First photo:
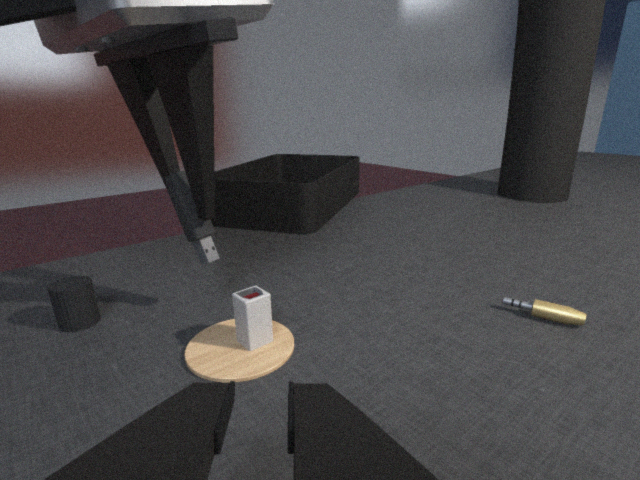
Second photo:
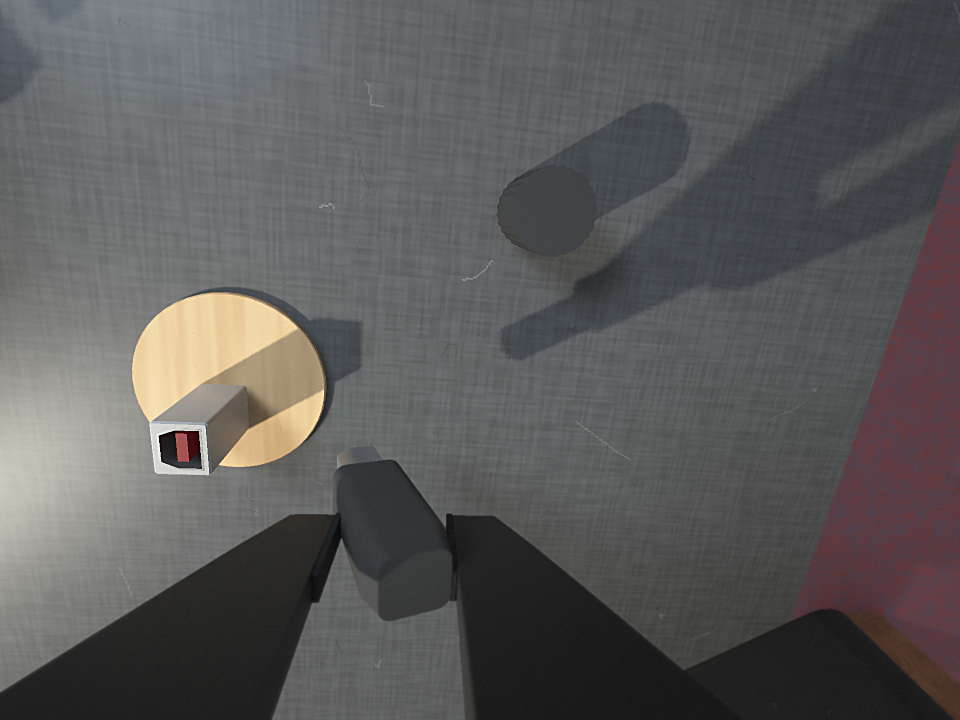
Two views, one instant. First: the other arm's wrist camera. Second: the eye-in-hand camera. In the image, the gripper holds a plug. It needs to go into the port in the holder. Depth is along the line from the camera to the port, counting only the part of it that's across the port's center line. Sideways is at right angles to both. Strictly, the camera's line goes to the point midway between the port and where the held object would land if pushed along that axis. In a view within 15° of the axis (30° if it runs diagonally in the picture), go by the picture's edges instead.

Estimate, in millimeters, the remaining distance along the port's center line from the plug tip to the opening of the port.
3.6 mm

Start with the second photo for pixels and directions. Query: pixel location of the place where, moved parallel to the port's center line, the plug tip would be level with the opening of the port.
[357, 456]

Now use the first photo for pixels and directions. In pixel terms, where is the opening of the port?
[251, 293]

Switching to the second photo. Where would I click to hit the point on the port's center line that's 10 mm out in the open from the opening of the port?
[154, 474]

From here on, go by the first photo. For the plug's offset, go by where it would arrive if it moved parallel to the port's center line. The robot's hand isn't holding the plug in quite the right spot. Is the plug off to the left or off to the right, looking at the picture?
It's off to the left.

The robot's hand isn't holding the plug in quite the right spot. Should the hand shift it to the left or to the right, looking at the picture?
It should shift it to the right.

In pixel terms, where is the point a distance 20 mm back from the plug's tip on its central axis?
[195, 221]

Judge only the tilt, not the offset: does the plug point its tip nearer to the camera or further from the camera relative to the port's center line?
Nearer

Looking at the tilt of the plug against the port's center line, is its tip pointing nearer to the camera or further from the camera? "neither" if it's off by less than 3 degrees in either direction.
Nearer

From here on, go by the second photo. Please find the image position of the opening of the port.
[180, 449]

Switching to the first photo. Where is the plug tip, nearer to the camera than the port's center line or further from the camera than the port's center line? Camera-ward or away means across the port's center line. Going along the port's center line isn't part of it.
Further

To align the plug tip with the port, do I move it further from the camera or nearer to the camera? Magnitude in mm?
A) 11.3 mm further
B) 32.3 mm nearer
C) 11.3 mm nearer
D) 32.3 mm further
B

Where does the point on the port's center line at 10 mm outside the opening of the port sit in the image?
[249, 271]

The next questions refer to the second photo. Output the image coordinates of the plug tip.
[355, 465]

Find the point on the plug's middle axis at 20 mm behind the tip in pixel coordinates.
[376, 507]

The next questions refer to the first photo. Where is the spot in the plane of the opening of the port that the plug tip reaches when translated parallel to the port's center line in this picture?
[212, 268]

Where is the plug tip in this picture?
[211, 261]

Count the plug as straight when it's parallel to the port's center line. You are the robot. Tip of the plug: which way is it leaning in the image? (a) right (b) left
a

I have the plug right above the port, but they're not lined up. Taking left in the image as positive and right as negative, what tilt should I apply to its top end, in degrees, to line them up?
-15°

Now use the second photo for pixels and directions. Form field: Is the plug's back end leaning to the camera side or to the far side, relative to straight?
The back end leans 16° to the camera side.

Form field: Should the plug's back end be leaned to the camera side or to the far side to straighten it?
The back end should be leaned 16° to the far side.

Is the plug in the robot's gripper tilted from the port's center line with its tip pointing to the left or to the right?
Left

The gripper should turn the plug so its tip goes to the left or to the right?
So the tip goes to the right.
